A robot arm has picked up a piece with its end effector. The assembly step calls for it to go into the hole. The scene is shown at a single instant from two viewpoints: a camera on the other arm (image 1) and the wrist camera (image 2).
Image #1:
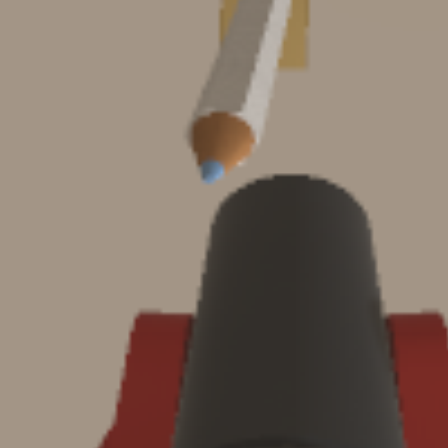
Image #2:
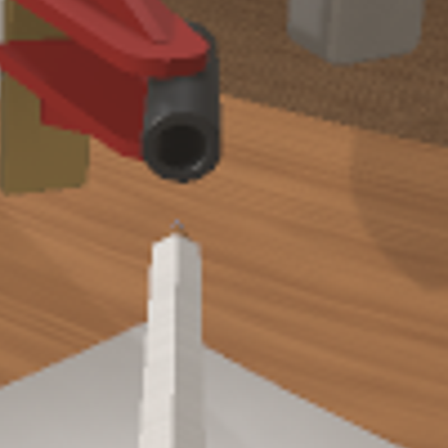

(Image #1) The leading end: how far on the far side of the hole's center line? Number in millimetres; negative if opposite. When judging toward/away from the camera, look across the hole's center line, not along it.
0.7
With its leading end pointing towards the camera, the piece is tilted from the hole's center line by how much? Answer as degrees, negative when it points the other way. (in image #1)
-1
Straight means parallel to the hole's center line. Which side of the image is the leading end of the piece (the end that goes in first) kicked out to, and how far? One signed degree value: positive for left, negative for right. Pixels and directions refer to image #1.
3°
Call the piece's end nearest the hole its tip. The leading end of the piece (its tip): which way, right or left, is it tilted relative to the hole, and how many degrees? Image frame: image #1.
Left, 3°
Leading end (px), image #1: (208, 181)
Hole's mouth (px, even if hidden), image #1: (290, 235)
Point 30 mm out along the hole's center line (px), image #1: (291, 126)
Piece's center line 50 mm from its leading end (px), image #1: (251, 45)
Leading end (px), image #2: (176, 223)
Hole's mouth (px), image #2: (181, 148)
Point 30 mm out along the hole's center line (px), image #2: (178, 228)
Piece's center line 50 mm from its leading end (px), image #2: (173, 384)
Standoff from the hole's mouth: 13.3 mm
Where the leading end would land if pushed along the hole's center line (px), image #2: (178, 189)
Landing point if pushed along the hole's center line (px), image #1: (197, 234)
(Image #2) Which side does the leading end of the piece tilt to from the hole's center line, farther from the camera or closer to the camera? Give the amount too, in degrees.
Farther, 3°
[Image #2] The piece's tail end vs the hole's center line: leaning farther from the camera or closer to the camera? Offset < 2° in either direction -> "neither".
Closer
